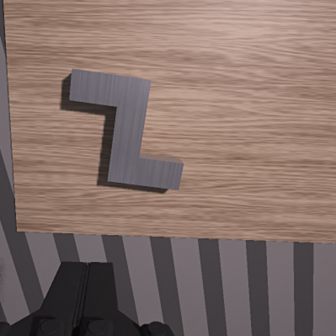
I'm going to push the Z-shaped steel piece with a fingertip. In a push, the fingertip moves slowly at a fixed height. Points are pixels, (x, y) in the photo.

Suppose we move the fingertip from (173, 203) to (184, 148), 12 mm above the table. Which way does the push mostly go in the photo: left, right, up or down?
up

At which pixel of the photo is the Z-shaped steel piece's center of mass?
(128, 131)

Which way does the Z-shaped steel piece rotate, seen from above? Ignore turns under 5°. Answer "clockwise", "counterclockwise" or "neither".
counterclockwise
